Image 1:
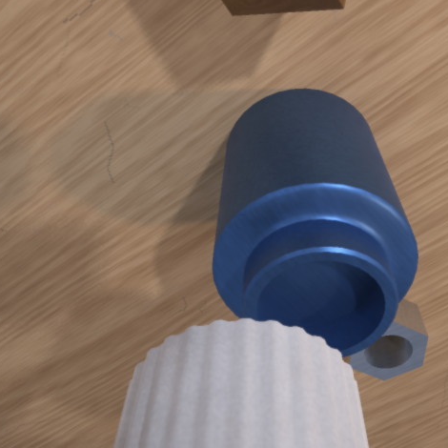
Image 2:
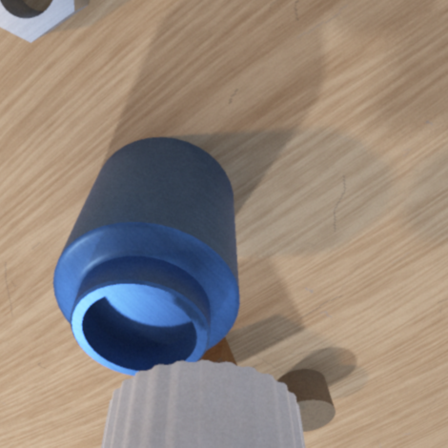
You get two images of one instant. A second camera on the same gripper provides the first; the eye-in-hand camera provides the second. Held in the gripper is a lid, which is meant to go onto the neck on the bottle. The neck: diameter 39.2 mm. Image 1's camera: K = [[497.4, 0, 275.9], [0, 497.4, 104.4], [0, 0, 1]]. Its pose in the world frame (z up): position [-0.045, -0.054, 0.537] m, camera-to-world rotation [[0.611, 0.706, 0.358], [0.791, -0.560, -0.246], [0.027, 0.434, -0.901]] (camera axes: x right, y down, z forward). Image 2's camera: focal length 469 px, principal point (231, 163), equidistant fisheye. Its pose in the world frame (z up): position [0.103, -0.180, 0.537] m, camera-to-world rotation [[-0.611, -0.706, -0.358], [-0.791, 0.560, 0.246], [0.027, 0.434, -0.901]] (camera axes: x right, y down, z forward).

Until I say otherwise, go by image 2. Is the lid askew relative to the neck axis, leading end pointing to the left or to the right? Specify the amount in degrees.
0 degrees

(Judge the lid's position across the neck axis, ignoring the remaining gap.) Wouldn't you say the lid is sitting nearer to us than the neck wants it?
No

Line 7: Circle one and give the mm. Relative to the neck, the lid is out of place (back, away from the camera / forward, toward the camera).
Back, away from the camera, 0.9 mm
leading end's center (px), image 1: (244, 399)
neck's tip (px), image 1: (320, 310)
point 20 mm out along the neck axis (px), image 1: (331, 386)
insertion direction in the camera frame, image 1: [-0.03, -0.43, 0.90]
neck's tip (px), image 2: (138, 335)
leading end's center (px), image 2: (204, 418)
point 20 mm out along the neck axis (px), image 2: (129, 392)
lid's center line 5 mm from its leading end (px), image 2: (203, 436)
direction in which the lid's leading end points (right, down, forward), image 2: [-0.03, -0.43, 0.90]
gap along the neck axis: 24.9 mm
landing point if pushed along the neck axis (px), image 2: (205, 344)
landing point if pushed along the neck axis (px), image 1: (247, 301)
